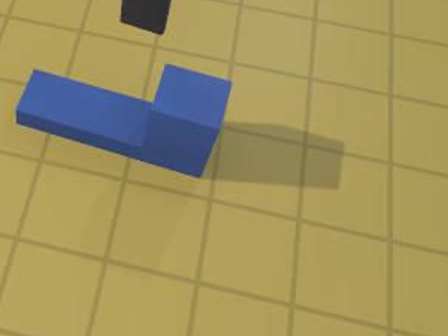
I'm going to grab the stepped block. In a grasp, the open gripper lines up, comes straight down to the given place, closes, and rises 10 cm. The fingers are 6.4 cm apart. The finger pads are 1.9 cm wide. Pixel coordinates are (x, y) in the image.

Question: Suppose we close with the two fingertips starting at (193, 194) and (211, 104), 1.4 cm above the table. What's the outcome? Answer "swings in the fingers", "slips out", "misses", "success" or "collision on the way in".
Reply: success
